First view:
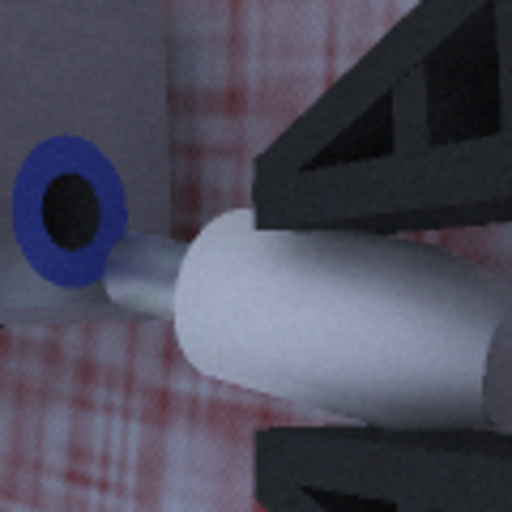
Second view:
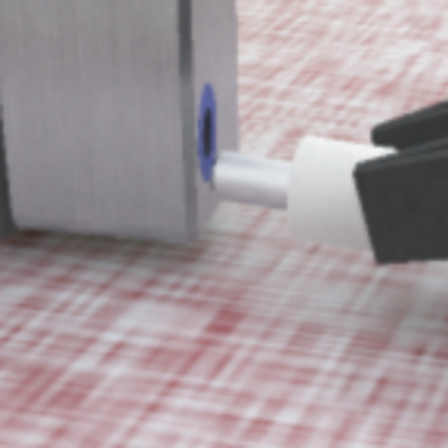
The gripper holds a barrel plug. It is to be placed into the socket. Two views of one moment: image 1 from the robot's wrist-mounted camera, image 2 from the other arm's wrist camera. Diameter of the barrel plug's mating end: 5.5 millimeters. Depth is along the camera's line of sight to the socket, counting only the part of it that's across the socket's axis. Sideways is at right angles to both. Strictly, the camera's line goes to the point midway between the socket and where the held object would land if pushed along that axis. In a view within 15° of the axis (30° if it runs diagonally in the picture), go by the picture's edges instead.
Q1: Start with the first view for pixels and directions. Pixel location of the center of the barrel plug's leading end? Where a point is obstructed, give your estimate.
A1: (124, 268)

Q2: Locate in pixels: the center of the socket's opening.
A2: (71, 211)

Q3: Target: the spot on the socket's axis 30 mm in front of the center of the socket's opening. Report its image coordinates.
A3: (408, 180)

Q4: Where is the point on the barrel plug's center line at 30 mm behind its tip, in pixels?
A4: (463, 350)

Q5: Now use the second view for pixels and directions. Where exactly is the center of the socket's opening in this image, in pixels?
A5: (207, 132)

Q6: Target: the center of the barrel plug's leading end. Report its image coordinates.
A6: (216, 174)

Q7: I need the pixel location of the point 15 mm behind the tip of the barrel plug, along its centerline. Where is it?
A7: (336, 194)

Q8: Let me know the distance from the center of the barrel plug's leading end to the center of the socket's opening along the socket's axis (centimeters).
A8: 0.18 cm

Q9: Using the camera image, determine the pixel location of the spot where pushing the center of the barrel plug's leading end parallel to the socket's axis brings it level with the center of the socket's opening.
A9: (201, 173)

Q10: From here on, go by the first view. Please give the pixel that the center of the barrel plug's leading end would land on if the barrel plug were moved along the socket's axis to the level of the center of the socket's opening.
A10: (107, 269)

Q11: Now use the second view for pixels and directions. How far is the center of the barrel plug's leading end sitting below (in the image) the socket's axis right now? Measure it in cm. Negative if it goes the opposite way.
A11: 0.45

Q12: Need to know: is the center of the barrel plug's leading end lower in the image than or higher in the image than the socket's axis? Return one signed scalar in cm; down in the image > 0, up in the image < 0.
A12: 0.45

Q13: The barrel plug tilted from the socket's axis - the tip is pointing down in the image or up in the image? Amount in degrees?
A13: up, 3 degrees

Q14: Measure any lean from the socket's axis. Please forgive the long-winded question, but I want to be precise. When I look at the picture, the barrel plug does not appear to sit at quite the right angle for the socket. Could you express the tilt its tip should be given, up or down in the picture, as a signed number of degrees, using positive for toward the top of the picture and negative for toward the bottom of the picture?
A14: -3°

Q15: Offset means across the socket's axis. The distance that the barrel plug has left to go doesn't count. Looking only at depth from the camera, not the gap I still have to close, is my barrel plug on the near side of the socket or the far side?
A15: It's on the near side.

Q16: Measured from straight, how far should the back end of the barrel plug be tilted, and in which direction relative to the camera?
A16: 11°, away from the camera

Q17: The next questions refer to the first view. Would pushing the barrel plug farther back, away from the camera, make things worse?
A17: Yes
